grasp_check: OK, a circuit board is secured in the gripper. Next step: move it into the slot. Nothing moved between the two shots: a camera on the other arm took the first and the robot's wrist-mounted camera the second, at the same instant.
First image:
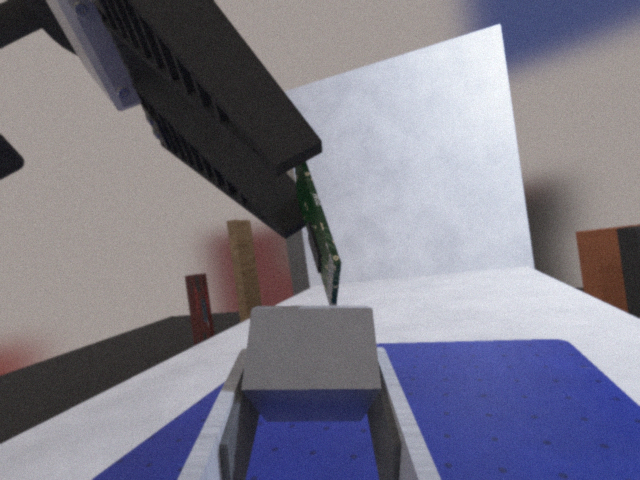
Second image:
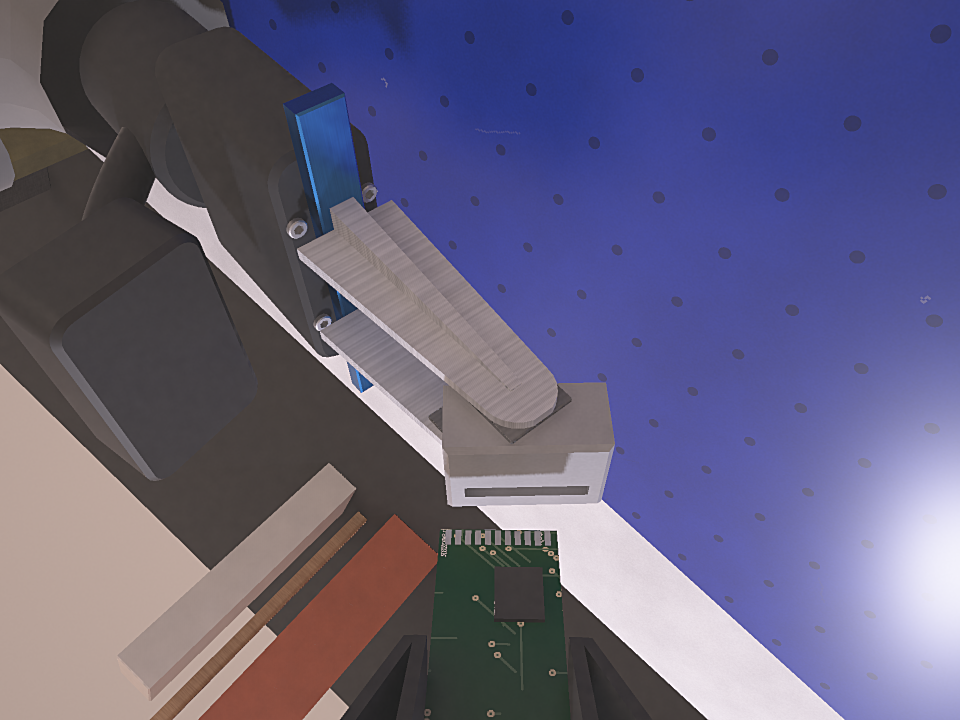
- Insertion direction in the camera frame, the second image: [-0.02, -0.79, 0.62]
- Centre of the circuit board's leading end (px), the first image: [335, 290]
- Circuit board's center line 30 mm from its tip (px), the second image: [497, 669]

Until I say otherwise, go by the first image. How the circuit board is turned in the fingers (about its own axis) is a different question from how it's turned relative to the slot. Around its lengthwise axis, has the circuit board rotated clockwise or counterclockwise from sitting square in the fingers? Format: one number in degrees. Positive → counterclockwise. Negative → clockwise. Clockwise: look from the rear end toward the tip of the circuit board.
0.0
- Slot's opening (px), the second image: [526, 491]

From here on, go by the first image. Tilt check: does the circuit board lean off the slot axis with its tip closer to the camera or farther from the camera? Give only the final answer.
Farther

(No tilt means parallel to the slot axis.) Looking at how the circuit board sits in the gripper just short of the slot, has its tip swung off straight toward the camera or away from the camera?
Its tip has swung 2.9° away from the camera.
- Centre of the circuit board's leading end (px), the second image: [498, 531]
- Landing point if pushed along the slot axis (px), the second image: [497, 493]

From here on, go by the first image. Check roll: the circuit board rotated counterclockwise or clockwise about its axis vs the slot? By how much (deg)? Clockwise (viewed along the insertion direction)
0.0°
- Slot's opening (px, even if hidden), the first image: [332, 334]
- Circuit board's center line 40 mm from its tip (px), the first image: [298, 175]

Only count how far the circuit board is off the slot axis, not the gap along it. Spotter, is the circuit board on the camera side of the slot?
Yes
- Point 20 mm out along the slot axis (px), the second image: [532, 583]

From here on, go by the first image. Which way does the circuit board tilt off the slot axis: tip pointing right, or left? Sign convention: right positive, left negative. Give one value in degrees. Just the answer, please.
14.2
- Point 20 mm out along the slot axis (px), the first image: [330, 264]
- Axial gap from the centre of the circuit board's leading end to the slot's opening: 8.6 mm
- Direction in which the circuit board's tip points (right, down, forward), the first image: [0.25, 0.80, -0.55]
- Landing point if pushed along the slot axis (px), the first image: [337, 324]
